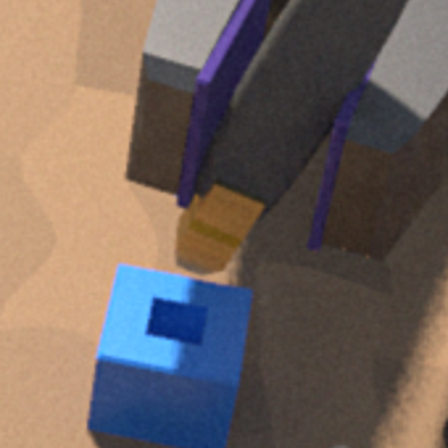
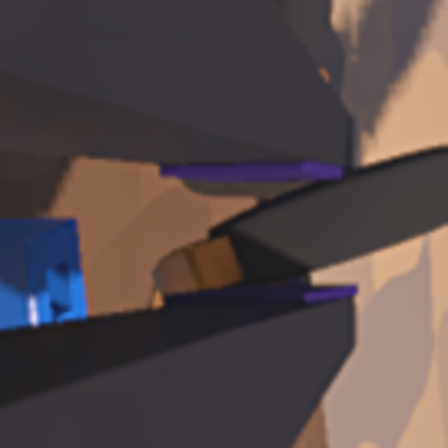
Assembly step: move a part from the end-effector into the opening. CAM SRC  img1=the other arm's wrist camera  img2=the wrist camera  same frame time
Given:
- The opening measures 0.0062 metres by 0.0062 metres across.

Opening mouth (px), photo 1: [176, 320]
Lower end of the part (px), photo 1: [189, 262]
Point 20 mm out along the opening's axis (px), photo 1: [200, 183]
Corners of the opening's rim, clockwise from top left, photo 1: [152, 296], [208, 307], [201, 346], [144, 335]
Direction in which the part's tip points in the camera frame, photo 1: [-0.37, 0.74, 0.57]
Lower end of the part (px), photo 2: [159, 280]
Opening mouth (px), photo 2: [59, 290]
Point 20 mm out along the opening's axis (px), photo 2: [208, 289]
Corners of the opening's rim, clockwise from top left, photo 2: [46, 271], [67, 260], [72, 309], [52, 321]
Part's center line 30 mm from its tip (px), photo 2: [374, 207]
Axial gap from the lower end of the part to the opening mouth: 1.22 cm
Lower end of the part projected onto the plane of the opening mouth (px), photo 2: [71, 281]
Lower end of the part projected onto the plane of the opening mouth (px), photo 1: [174, 345]
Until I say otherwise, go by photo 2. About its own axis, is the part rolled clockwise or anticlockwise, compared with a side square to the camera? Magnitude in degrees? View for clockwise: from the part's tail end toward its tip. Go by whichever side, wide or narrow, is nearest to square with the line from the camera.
Can't tell exactly from this view: probably between 4° clockwise and 31° anticlockwise. A closer look or another angle would help.
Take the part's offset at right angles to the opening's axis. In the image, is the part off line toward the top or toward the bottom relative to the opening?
Toward the top
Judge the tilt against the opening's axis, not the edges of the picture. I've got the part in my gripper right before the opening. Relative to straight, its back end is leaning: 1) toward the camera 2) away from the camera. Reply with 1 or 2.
1
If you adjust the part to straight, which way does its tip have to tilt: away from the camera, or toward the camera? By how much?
Toward the camera, 9 degrees
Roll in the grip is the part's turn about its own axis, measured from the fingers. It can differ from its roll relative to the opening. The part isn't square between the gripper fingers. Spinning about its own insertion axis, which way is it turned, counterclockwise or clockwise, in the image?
counterclockwise
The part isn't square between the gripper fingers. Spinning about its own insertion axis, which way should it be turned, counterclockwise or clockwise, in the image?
clockwise
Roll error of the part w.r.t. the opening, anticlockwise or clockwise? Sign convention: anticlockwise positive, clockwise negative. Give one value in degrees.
3
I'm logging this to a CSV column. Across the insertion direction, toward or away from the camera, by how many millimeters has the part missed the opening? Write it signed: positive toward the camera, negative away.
-3.6
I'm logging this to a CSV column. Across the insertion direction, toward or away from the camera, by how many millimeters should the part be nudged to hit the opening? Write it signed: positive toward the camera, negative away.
3.6
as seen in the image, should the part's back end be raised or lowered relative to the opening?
it should be lowered.
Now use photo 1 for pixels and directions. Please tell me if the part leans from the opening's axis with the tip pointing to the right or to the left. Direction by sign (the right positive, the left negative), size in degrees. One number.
-17
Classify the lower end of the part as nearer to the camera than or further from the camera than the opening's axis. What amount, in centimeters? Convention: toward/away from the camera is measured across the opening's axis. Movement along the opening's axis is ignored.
Nearer, 0.37 cm
